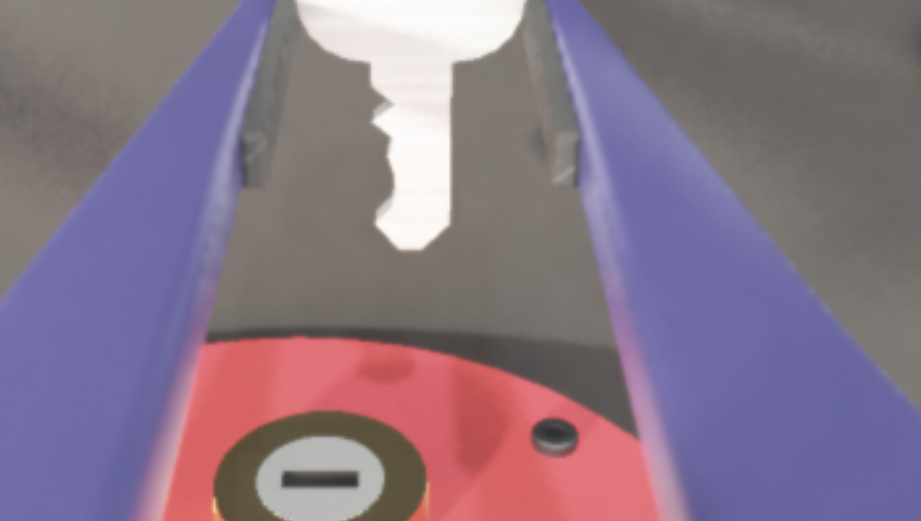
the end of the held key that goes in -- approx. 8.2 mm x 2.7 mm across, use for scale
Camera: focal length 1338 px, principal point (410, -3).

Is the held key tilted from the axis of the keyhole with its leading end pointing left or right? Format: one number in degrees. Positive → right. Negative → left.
0

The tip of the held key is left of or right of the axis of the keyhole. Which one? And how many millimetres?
10 mm right

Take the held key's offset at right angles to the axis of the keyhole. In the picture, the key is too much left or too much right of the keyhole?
Too much right

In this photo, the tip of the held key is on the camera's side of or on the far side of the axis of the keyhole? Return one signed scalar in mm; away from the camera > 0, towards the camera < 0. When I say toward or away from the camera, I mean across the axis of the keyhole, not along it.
5

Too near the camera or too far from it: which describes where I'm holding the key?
Too far from it.

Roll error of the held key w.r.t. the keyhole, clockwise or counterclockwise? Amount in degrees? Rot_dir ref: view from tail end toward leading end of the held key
0°

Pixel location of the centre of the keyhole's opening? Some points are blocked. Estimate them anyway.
(320, 478)

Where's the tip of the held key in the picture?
(410, 241)

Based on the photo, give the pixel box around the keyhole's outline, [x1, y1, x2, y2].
[280, 469, 359, 488]

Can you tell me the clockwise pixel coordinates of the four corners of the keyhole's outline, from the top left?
(283, 469), (359, 469), (358, 488), (280, 488)

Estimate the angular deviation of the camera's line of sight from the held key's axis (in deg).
59

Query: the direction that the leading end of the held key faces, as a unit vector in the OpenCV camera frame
[0.00, 0.94, 0.35]

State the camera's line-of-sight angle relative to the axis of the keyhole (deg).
50

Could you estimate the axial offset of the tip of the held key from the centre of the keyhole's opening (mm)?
27

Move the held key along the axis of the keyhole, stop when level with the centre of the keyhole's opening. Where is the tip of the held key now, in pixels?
(410, 448)
